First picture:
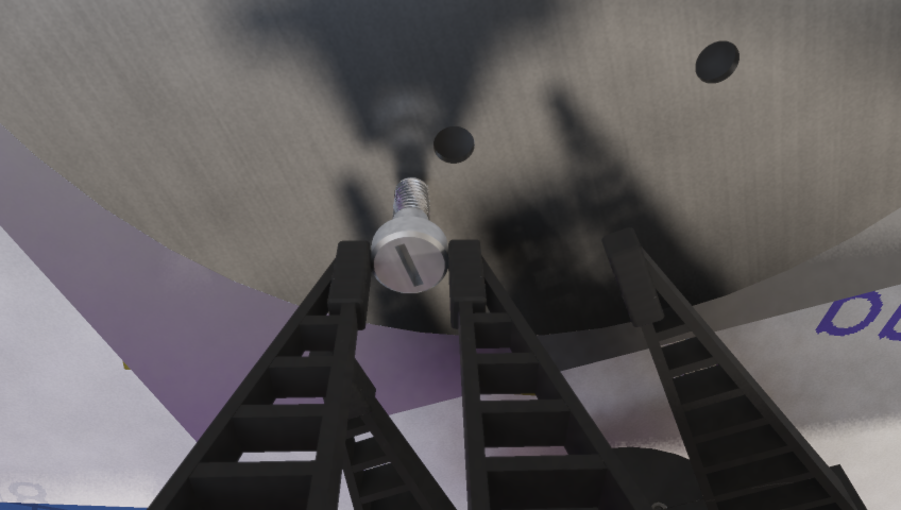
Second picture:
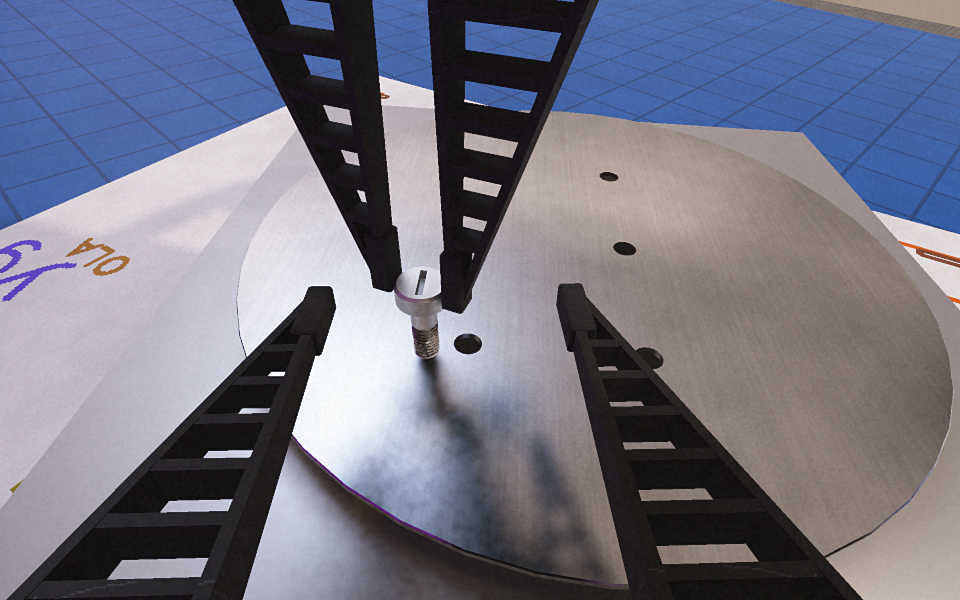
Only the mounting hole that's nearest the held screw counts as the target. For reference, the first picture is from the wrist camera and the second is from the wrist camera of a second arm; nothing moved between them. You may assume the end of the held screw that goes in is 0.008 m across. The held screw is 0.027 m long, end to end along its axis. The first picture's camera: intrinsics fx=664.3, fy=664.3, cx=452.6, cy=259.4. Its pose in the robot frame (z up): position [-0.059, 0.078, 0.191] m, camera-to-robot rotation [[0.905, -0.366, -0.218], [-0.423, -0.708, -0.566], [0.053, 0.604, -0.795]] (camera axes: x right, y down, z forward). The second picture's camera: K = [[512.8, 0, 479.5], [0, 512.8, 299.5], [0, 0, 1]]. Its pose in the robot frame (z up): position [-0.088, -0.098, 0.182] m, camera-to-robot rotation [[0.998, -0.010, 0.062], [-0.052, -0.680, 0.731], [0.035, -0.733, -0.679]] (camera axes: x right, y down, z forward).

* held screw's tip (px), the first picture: (412, 192)
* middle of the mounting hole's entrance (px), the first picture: (454, 145)
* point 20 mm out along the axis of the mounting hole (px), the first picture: (459, 193)
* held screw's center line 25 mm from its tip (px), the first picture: (409, 259)
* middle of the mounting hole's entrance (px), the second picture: (467, 343)
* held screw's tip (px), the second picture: (426, 349)
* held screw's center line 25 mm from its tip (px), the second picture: (421, 287)
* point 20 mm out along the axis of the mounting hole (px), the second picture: (469, 297)
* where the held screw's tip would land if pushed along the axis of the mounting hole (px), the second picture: (427, 356)
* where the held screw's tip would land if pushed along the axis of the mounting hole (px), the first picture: (412, 185)

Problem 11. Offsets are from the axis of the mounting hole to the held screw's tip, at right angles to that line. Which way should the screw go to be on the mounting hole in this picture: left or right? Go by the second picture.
right

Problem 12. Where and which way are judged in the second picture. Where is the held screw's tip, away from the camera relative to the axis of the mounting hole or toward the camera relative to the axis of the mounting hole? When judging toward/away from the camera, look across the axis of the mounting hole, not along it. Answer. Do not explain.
toward

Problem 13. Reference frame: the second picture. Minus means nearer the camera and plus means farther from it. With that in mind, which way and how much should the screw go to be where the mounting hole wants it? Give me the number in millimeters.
+4.9 mm
